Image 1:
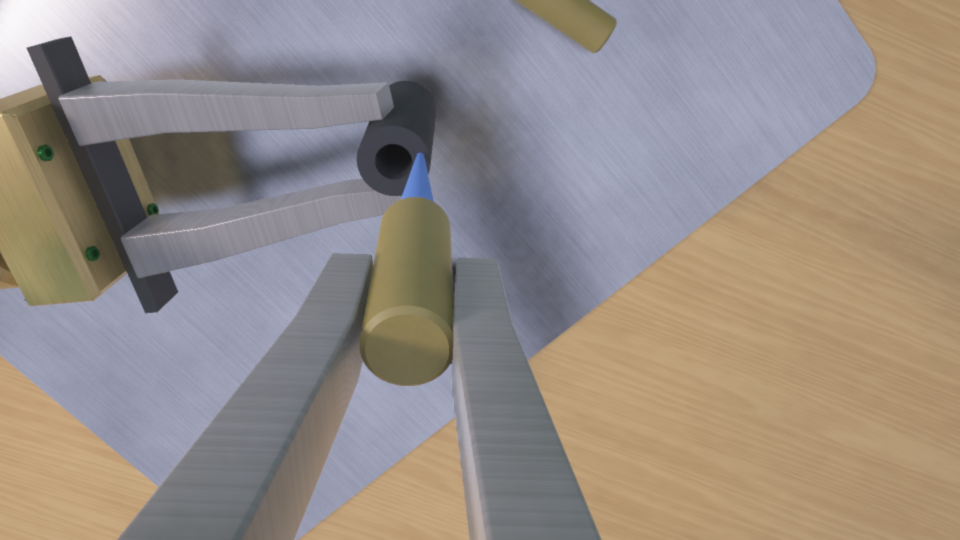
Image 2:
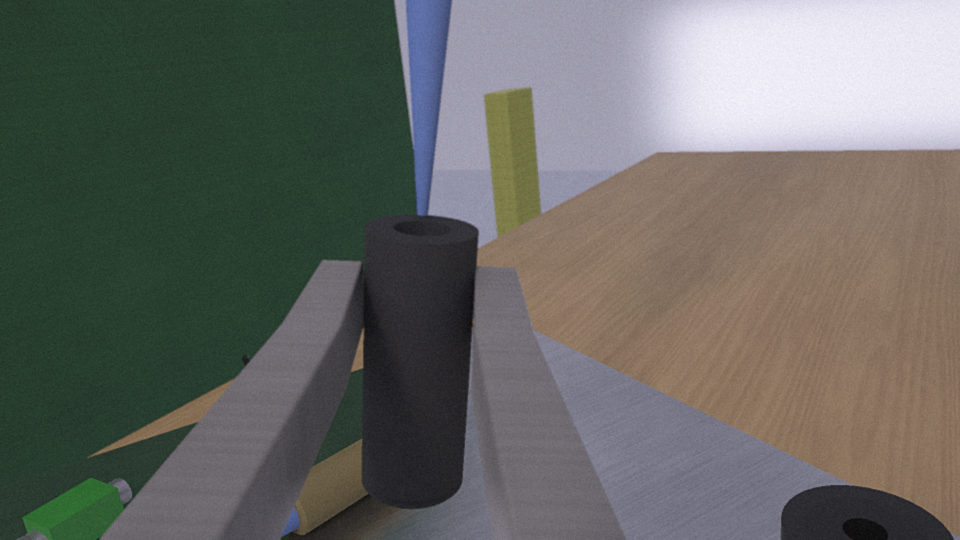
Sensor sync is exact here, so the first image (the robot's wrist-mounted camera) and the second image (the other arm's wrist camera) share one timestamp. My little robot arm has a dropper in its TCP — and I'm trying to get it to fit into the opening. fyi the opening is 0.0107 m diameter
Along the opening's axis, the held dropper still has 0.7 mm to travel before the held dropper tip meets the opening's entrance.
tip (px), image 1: (420, 156)
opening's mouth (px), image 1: (393, 161)
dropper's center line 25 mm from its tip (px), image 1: (418, 186)
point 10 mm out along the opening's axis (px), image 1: (390, 174)
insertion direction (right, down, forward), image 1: [-0.02, -0.47, 0.88]
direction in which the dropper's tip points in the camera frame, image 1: [-0.05, -0.45, 0.89]
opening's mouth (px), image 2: (422, 228)
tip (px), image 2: (422, 214)
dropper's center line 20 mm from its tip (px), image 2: (425, 109)
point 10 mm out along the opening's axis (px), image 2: (424, 174)
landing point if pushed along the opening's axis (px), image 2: (422, 217)
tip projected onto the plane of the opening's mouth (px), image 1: (420, 155)
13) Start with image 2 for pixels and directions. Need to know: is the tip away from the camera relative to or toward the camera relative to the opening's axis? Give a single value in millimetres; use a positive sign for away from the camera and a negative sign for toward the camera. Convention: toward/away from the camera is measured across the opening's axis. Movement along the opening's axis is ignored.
8
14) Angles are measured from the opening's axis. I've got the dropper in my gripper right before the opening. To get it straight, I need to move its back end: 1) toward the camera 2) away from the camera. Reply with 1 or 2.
1
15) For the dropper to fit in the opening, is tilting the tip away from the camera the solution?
Yes
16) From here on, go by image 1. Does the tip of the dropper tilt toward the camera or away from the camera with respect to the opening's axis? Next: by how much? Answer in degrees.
1.5° away
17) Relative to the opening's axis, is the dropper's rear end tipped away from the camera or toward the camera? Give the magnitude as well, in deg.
1.5° toward
